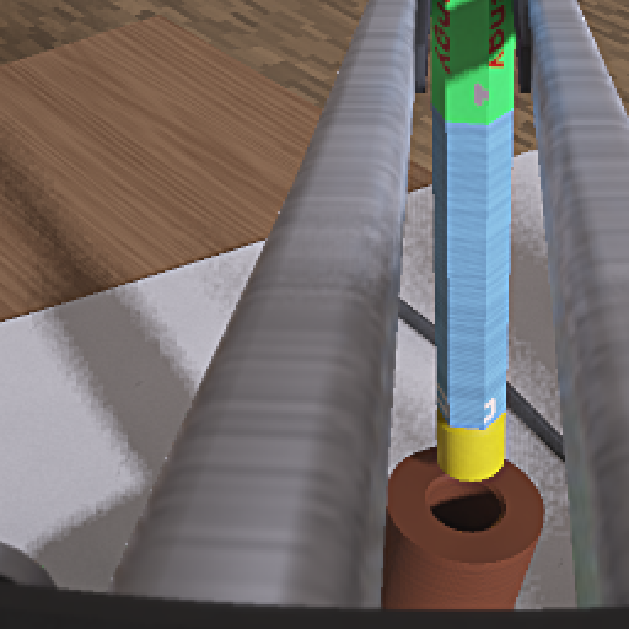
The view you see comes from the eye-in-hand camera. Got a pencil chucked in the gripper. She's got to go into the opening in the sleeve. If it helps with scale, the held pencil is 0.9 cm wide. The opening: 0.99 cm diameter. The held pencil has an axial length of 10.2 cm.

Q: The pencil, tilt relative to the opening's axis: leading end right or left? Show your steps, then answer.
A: Leading end at [470, 462]
50 mm back along its center line: [472, 146]
If it were straight, that would be at [554, 153]
The difference has a component of 80.9 px left
At about 8.91 px/mm, that's 80.9 / 8.91 = 9.1 mm
Its back end leans asin(9.1 / 50) = 10° that way, so its leading end points right
Answer: right
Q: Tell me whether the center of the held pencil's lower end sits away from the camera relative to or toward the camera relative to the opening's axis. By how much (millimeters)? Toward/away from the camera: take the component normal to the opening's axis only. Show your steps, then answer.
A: Leading end at [470, 462], opening at [465, 502]
Gap along the axis ≈ 3.4 mm
Pushed straight in, it lands at [466, 479]
Its miss has a component of 22.3 px away from the camera
Scale that way ≈ 5.21 px/mm
Offset = 22.3 / 5.21 = 4.3 mm
Answer: 4.3 mm away
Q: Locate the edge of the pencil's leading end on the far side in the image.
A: [475, 444]
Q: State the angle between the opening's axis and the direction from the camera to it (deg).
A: 44
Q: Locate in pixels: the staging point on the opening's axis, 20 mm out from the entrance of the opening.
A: [495, 396]
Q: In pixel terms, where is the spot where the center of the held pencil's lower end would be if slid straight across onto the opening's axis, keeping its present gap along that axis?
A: [470, 485]
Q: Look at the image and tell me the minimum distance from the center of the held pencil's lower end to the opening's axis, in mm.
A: 4.4
